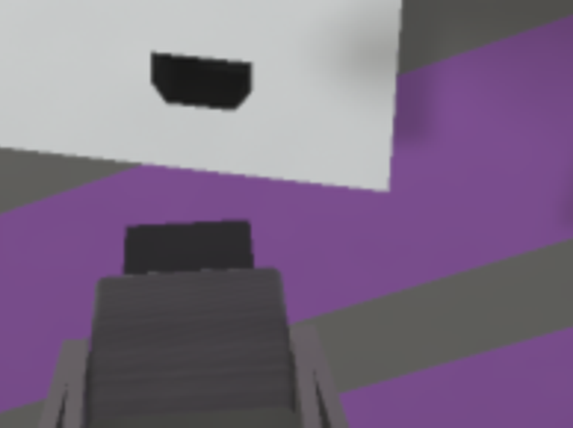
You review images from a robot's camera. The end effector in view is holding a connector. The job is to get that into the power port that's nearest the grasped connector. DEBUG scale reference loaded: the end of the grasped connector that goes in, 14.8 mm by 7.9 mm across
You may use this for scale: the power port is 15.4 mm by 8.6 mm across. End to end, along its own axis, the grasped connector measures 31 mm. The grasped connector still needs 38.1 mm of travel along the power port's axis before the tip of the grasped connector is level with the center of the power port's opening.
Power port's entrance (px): (201, 82)
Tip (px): (188, 249)
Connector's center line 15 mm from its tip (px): (190, 341)
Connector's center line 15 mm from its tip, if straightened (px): (160, 343)
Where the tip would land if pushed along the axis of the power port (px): (239, 77)
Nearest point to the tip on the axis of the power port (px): (141, 254)
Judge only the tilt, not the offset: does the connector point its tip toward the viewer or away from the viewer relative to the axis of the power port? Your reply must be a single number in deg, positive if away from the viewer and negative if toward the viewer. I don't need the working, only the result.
5
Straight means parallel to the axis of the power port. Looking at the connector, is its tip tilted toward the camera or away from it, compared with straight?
away
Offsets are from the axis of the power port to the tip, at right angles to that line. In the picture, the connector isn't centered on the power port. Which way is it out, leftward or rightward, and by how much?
Rightward, 5.2 mm
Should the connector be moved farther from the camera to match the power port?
Yes
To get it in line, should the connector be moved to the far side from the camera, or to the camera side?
To the far side from the camera, 2.9 mm.
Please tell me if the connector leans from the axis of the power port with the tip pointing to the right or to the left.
Left
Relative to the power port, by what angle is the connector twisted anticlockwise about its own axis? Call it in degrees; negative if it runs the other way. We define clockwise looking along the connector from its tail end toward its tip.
2
